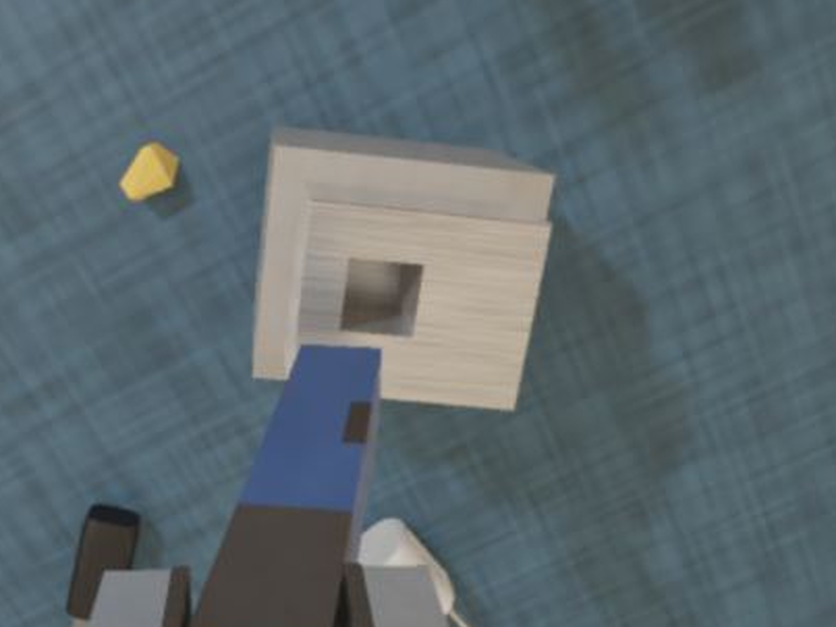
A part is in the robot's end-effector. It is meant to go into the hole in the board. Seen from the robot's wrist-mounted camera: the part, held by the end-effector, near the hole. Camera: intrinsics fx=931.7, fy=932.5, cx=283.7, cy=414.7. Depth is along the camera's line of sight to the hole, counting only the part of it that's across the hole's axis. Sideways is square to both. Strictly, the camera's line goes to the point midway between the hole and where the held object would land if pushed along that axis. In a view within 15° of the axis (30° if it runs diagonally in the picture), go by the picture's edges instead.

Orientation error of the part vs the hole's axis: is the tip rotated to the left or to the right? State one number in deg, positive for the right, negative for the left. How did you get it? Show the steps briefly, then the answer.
Tip at (340,383)
50 mm back along its center line: (303,524)
If it were straight, that would be at (370,504)
The difference has a component of 70.0 px to the left
At about 7.3 px/mm, that's 70.0 / 7.3 = 9.6 mm
Its tail end leans asin(9.6 / 50) = 11° that way, so its tip points to the right
Final answer: 11
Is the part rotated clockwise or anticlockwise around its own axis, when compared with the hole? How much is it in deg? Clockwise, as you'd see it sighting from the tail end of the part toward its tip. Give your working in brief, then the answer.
Across its tip, its midline runs from (301,381) to (380,385)
Matched to the hole, that would run from (301,377) to (380,389)
So it's rolled about 6° anticlockwise
Final answer: 6° anticlockwise
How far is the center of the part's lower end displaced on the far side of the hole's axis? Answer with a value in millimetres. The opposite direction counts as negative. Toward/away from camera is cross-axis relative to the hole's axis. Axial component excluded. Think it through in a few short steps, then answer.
Tip at (340,383), hole at (381,298)
Gap along the axis ≈ 24.8 mm
Pushed straight in, it lands at (331,344)
Its miss has a component of 26.2 px further from the camera
Scale that way ≈ 4.61 px/mm
Offset = 26.2 / 4.61 = 5.7 mm
Final answer: 5.7
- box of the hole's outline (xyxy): [339, 257, 424, 337]
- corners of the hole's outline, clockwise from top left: (349,257), (424,264), (412,337), (339,330)
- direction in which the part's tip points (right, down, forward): [0.16, -0.42, 0.90]
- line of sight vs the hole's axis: 16°
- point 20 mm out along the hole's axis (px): (394,324)
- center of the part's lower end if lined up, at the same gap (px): (397,331)
